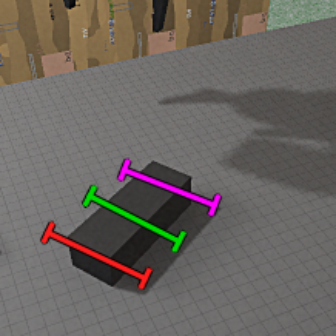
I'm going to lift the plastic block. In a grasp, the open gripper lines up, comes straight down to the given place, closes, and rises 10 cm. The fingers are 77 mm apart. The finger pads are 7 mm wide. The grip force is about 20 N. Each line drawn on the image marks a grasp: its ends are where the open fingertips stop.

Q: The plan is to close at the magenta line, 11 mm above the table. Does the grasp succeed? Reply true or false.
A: true
